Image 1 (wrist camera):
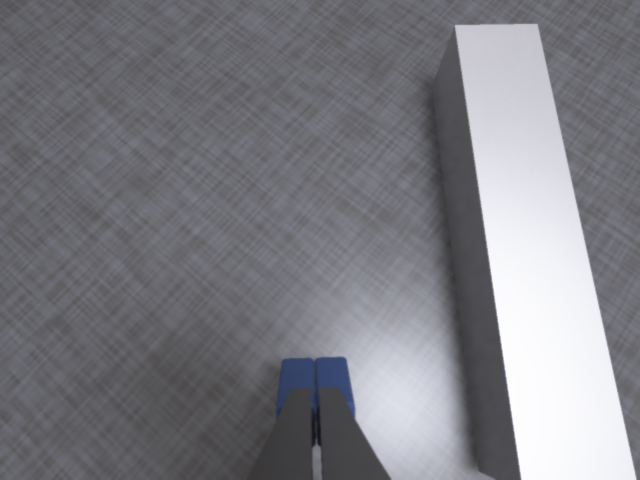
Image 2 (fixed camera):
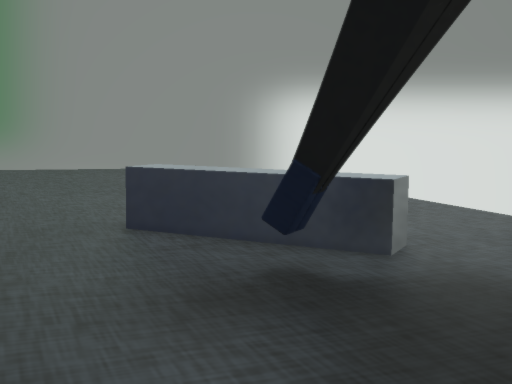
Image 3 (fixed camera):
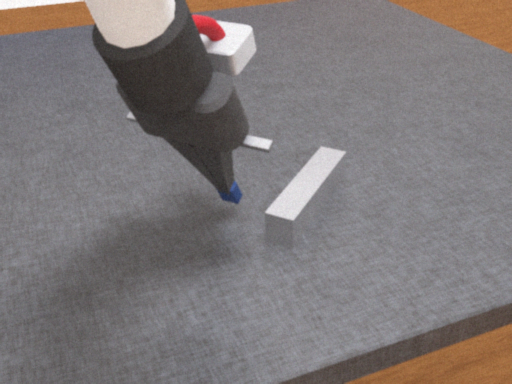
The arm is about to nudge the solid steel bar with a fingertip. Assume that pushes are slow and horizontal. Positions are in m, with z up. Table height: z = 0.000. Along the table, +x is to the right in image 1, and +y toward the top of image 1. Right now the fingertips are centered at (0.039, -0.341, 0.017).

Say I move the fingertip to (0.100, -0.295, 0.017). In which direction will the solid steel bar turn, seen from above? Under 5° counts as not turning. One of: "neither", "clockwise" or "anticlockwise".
neither

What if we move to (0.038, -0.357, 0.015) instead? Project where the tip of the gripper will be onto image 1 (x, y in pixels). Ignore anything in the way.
(310, 434)

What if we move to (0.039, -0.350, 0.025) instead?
(314, 409)
